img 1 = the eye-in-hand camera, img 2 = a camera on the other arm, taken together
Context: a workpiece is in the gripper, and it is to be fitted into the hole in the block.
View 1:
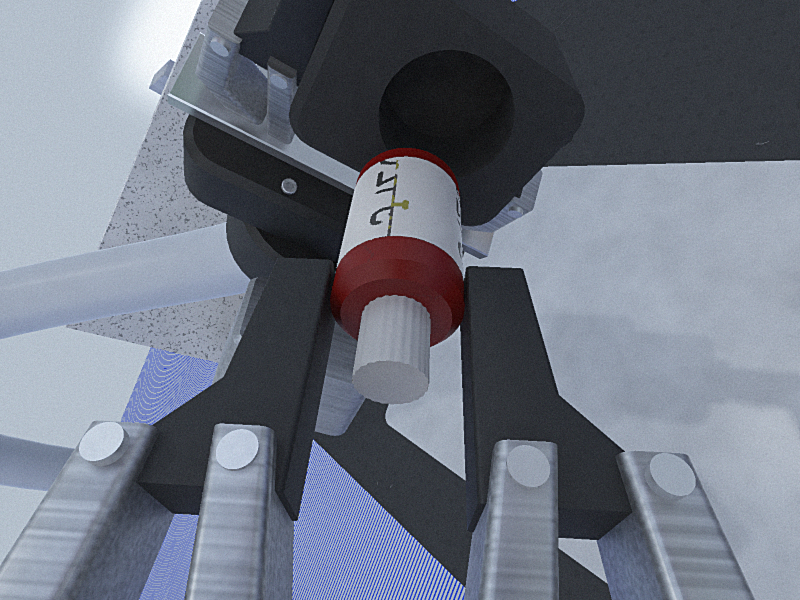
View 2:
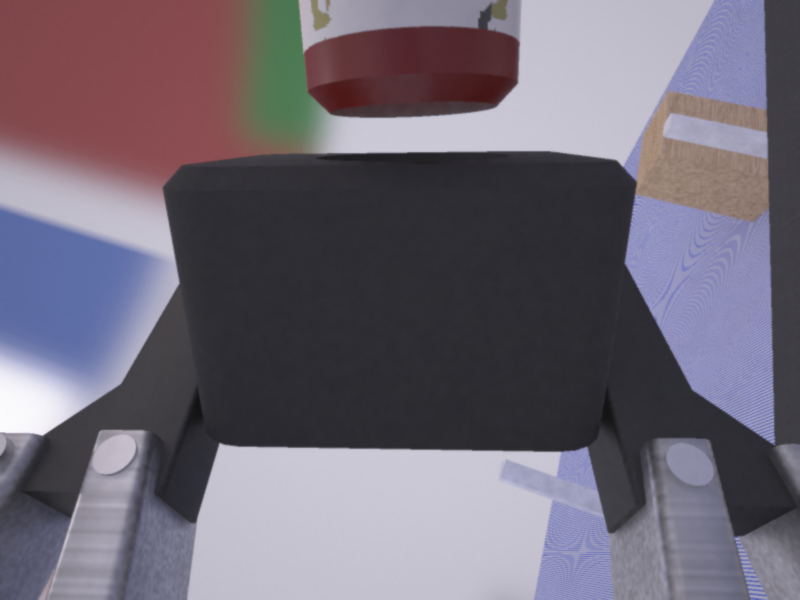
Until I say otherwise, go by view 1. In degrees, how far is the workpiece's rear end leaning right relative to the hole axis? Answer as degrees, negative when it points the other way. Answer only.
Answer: 0

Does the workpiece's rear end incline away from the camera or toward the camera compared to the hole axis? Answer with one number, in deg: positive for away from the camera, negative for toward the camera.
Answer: -3

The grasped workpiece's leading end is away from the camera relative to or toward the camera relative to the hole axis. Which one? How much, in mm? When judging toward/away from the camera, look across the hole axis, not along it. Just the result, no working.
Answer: 13 mm away

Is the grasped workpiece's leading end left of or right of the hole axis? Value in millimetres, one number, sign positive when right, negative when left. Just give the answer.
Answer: -7

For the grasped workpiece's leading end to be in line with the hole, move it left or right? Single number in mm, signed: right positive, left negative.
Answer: +7
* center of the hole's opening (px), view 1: (445, 121)
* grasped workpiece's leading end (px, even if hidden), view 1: (407, 190)
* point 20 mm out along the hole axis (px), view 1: (446, 180)
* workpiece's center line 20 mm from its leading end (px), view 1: (402, 252)
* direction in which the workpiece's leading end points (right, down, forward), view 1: [0.06, -0.72, 0.69]
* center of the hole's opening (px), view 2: (412, 156)
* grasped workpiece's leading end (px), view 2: (412, 111)
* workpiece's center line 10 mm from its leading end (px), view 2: (409, 2)
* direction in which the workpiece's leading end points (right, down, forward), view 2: [0.04, 0.95, 0.30]
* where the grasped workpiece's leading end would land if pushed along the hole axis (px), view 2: (412, 161)
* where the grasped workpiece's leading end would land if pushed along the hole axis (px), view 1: (408, 176)
